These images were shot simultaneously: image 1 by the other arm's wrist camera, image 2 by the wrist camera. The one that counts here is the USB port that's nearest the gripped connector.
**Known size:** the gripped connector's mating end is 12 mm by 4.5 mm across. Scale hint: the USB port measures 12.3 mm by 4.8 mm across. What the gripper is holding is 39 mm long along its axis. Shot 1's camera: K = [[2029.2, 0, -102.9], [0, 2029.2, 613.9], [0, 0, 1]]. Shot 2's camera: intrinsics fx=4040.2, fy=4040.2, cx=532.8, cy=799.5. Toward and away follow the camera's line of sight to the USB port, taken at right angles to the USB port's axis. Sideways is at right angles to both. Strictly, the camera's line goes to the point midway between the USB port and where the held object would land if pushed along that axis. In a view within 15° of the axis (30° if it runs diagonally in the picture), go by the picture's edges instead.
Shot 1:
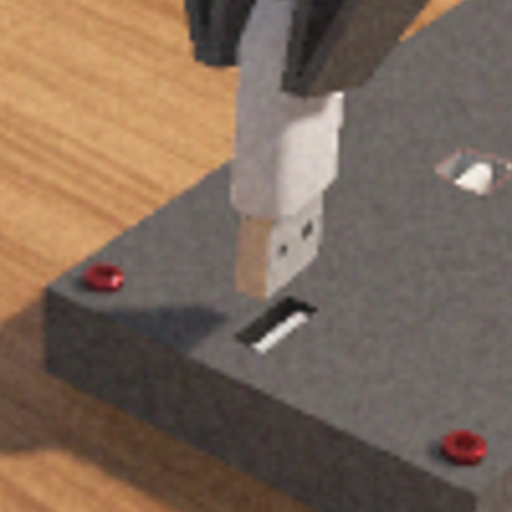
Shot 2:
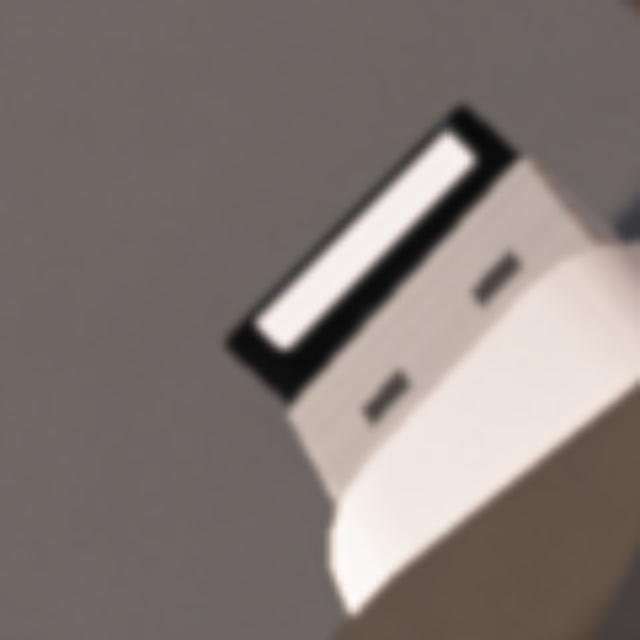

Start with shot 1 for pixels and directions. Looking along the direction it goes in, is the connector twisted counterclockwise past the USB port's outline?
Yes.

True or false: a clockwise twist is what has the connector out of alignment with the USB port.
False

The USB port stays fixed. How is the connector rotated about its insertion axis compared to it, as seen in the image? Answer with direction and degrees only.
counterclockwise 2 degrees

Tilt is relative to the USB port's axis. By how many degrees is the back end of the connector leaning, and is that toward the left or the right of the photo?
2°, toward the left.

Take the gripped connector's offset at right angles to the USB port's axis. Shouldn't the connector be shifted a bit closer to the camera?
No

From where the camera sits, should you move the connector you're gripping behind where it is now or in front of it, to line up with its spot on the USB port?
Behind
